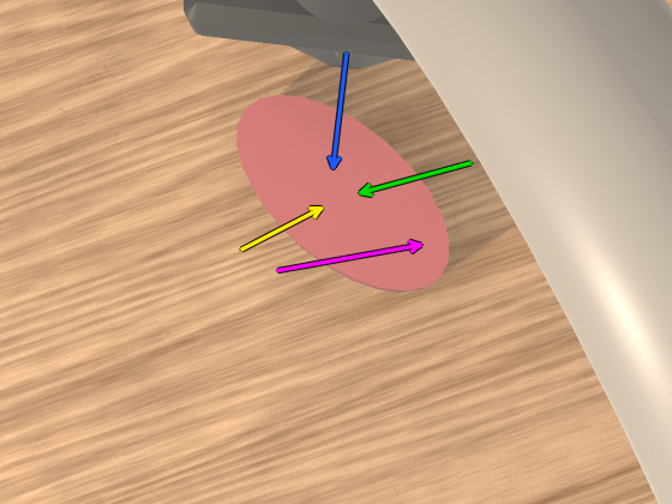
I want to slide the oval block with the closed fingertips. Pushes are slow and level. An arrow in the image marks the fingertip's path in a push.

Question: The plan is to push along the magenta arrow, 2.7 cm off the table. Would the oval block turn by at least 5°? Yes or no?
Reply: Yes

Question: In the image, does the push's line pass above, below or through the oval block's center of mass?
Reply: Below it

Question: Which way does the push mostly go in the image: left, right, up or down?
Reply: right

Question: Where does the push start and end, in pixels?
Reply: From (278, 270) to (420, 245)
